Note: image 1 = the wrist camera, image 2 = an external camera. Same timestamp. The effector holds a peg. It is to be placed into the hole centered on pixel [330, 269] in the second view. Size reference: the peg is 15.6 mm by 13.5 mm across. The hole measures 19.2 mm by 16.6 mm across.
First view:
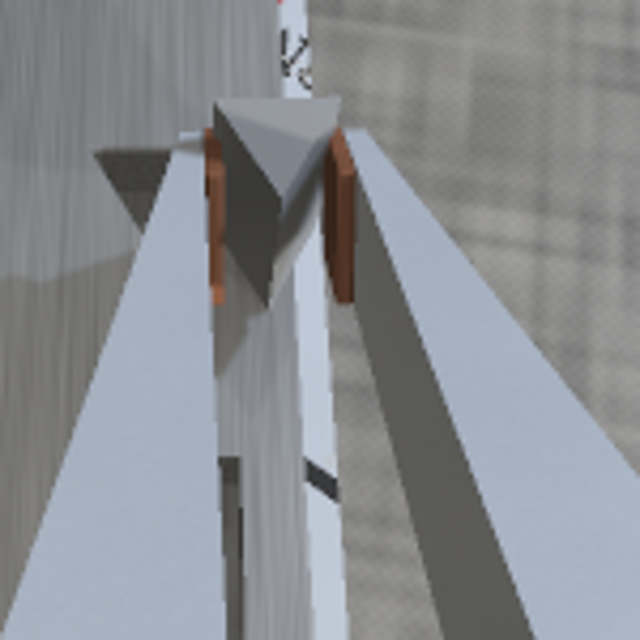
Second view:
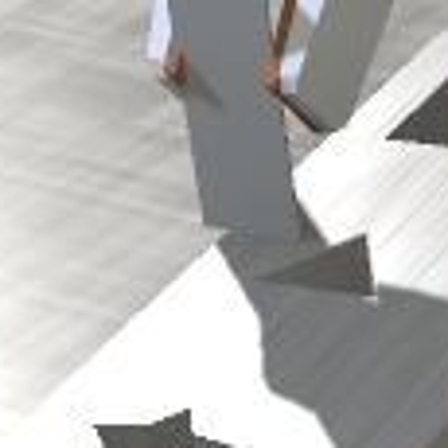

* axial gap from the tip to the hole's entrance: 0.1 mm
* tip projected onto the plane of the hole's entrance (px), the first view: [265, 251]
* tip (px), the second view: [266, 219]
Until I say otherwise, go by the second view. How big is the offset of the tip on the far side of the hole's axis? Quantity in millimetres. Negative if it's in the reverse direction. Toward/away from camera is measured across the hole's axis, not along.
+17.5
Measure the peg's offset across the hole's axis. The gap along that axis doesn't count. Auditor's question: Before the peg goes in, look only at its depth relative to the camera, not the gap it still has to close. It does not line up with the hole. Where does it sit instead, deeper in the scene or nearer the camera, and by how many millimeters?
Deeper in the scene, 17.5 mm
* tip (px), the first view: [265, 250]
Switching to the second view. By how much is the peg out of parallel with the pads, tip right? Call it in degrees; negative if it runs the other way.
0
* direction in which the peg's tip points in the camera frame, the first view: [0.02, 0.53, 0.85]
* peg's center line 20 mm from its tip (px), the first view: [272, 189]
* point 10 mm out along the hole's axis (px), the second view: [320, 203]
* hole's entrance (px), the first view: [155, 183]
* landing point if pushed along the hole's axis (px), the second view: [266, 220]
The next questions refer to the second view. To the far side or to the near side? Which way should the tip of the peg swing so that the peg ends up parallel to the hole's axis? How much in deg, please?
0°
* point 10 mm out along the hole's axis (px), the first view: [153, 151]
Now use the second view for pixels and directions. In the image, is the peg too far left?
Yes
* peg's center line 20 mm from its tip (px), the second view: [246, 89]
